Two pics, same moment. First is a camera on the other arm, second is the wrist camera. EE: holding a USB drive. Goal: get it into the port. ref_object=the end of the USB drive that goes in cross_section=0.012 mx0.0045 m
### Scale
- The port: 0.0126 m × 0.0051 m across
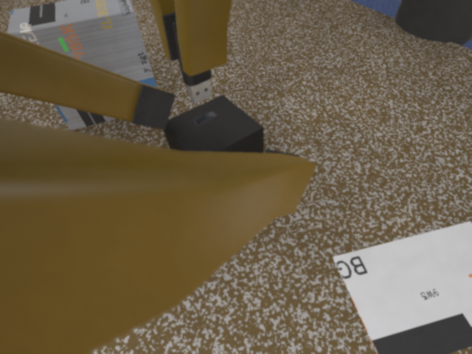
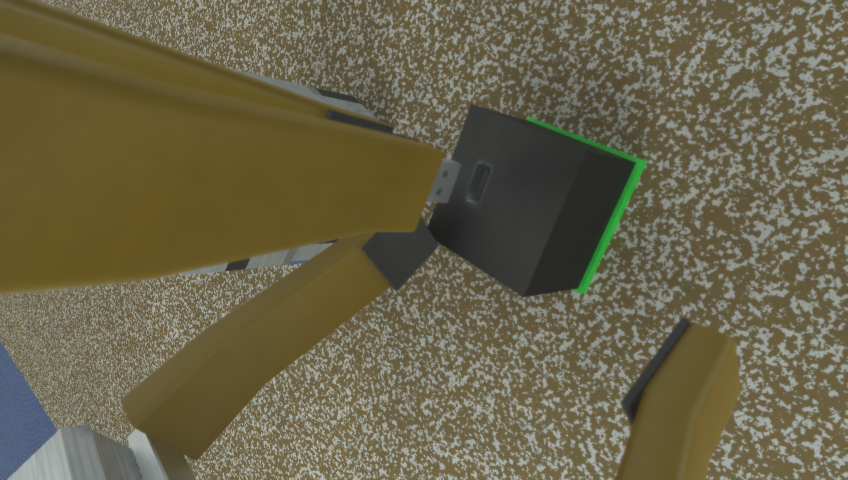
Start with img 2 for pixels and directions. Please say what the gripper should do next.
It's lined up and straight, so push it straight in.

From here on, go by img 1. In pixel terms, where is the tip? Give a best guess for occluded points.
[201, 98]

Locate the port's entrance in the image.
[205, 117]

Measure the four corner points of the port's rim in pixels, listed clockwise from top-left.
[194, 120], [211, 111], [216, 115], [198, 124]

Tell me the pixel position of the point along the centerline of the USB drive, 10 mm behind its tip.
[198, 82]

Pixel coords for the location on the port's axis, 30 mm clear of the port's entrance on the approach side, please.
[196, 72]

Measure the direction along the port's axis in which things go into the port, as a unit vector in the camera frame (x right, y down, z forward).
[0.08, 0.64, 0.76]

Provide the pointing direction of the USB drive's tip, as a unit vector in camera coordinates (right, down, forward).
[0.07, 0.64, 0.76]

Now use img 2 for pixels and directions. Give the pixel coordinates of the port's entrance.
[477, 184]

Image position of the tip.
[449, 181]

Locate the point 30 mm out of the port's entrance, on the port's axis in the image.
[410, 176]

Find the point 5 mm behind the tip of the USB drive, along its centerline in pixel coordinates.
[438, 180]

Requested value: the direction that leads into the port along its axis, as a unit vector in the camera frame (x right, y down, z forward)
[0.67, -0.02, 0.74]

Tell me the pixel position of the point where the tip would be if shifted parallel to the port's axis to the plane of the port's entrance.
[478, 184]

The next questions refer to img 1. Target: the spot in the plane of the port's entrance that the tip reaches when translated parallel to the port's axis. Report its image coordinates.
[205, 118]
